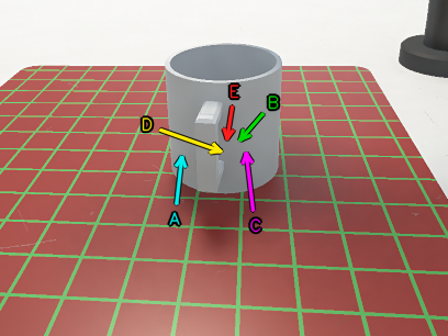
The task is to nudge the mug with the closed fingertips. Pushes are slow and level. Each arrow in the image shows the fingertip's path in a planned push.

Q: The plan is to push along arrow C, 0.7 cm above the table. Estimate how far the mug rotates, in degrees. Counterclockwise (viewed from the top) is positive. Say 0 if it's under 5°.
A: 35
